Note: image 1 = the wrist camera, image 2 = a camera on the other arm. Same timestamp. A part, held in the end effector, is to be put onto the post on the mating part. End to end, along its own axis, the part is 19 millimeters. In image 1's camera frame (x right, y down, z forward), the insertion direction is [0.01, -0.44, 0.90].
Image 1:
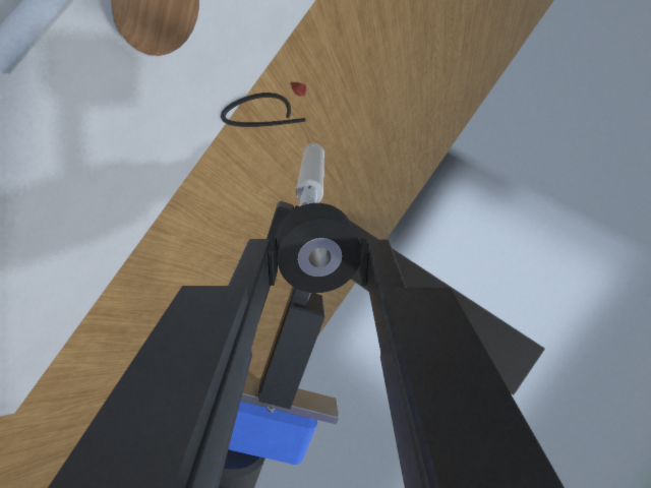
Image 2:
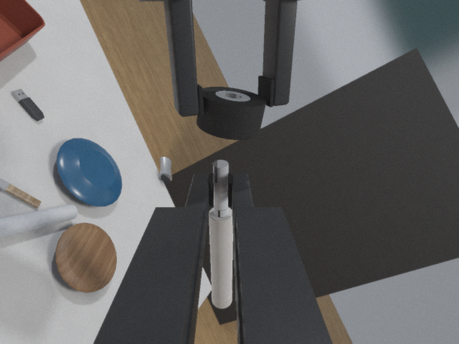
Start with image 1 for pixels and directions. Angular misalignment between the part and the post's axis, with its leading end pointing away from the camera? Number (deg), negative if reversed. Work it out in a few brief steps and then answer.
Leading end at (314, 238)
10 mm back along its center line: (317, 248)
If it were straight, that would be at (314, 248)
The difference has a component of 0.1 px away from the camera
At about 1.95 px/mm, that's 0.1 / 1.95 = 0.1 mm
Its rear end leans asin(0.1 / 10) = 1° that way, so its leading end points towards the camera
So: -1
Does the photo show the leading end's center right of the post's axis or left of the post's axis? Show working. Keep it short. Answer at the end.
Leading end at (314, 238), post at (306, 218)
Gap along the axis ≈ 23.6 mm
Pushed straight on, it lands at (315, 218)
Its miss has a component of 9.0 px right
Scale that way ≈ 1.9 px/mm
Offset = 9.0 / 1.9 = 4.7 mm
So: Right
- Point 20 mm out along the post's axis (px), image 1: (305, 234)
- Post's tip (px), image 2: (220, 163)
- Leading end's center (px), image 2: (228, 127)
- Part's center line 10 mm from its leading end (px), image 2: (230, 110)
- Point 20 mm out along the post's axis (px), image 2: (220, 134)
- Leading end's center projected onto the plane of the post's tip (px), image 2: (227, 162)
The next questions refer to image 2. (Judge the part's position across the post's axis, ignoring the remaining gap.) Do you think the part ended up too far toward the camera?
No
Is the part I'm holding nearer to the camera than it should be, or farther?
It's farther than it should be.
